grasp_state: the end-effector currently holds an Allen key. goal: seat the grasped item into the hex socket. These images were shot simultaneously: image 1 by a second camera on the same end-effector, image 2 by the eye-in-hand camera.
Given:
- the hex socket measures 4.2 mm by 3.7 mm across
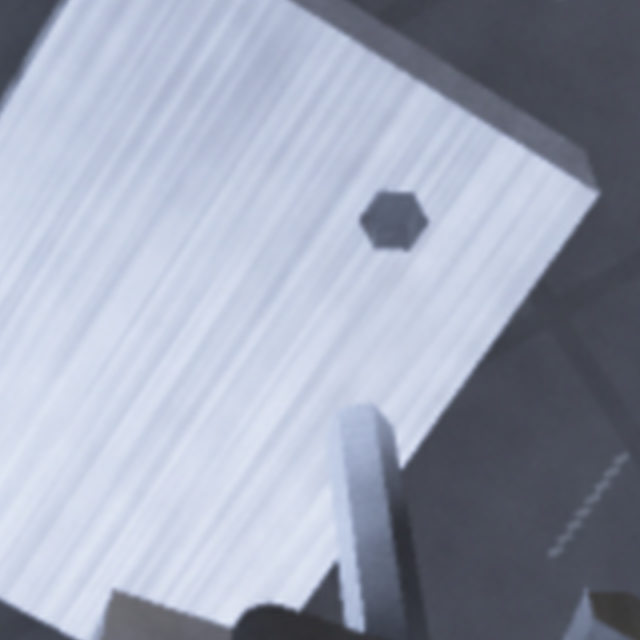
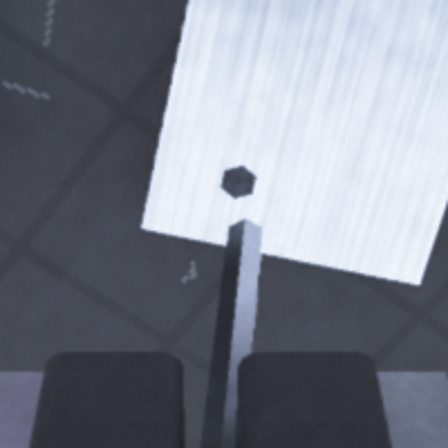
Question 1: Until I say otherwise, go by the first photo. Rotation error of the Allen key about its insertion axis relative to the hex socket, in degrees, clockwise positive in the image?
-12
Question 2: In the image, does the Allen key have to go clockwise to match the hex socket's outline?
Yes.
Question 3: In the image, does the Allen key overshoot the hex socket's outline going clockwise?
No.
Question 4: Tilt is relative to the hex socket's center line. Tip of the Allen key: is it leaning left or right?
Left.
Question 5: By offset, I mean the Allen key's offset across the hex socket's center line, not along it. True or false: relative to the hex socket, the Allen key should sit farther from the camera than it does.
False
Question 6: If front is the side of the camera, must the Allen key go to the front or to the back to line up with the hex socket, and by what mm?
To the front, 4 mm.
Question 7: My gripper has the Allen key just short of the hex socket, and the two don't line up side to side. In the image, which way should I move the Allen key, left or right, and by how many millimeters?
Right, 3 mm
